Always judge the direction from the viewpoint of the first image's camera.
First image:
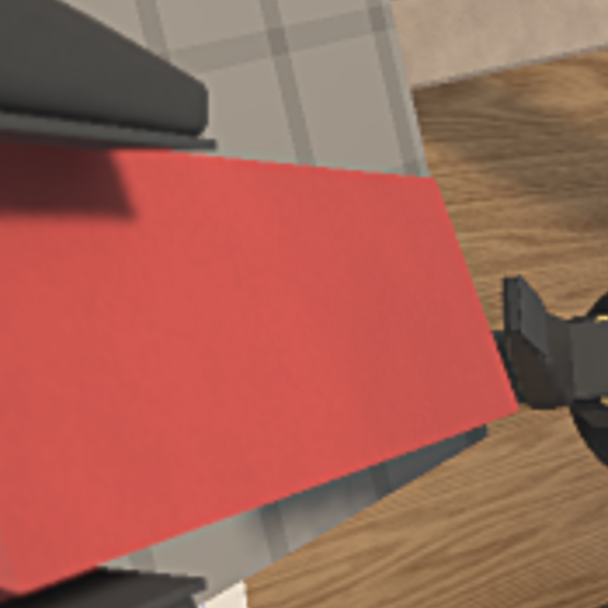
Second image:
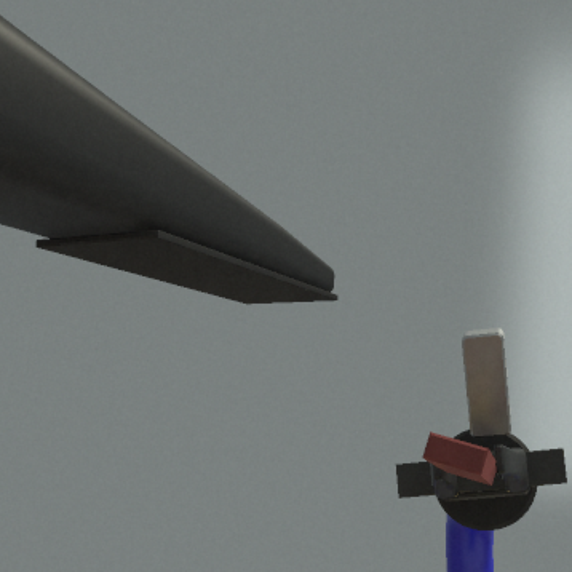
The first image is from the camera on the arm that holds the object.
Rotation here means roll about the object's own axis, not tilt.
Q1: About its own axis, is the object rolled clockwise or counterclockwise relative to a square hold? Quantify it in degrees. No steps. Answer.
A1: 22° counterclockwise
